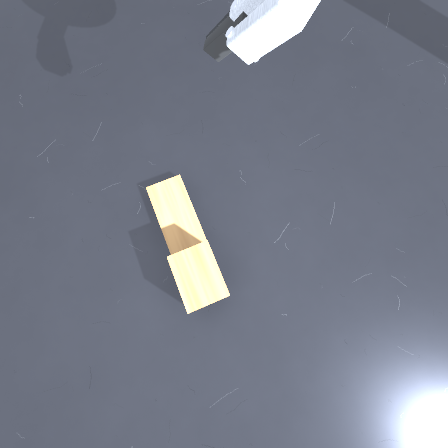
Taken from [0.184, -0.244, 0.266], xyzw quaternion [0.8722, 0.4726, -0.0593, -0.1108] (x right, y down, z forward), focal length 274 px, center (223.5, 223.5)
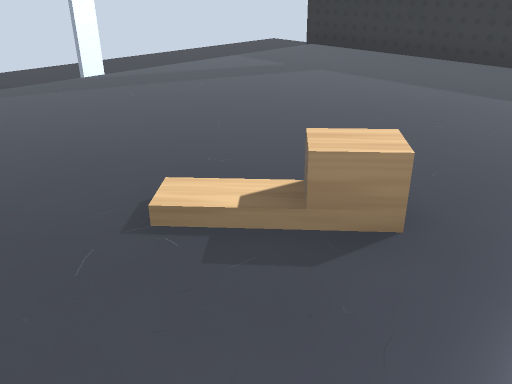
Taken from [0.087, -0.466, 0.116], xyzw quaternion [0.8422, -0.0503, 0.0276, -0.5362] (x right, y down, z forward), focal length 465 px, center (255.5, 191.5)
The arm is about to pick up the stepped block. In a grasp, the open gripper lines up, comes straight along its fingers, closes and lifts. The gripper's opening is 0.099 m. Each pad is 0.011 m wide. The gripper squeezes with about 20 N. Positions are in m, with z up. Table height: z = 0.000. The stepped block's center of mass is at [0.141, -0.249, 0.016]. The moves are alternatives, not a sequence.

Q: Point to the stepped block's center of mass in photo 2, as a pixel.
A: [313, 185]

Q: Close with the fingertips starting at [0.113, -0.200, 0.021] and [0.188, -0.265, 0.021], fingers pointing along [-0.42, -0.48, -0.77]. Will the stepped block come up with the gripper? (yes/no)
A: no

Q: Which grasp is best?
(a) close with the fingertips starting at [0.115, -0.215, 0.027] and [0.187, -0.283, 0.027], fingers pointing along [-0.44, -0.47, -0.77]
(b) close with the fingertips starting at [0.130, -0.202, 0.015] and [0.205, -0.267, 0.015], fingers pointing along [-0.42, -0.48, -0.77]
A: (a)
